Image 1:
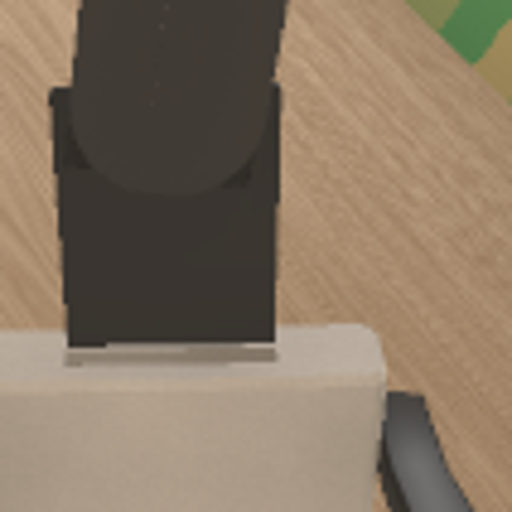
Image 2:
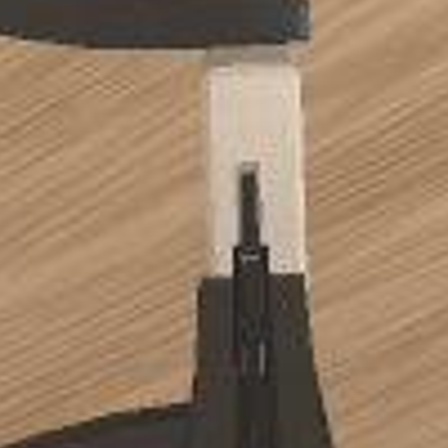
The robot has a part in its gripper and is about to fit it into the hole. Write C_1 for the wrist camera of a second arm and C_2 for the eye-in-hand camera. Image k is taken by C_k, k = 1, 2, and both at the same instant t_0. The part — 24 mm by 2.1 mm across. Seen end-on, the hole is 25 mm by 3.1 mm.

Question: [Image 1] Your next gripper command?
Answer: It's lined up and straight, so guide it straight in.
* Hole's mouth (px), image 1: (170, 356)
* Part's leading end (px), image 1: (170, 341)
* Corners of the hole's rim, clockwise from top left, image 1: (65, 350), (275, 347), (277, 362), (64, 366)
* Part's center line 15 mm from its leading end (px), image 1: (168, 229)
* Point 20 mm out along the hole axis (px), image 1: (167, 207)
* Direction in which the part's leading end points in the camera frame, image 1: [0.04, 0.86, 0.50]
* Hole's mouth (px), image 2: (250, 258)
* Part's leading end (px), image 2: (250, 264)
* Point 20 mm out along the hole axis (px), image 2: (252, 317)
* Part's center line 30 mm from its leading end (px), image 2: (254, 359)
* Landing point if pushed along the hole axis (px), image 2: (250, 258)
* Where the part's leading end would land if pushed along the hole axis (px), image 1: (170, 356)
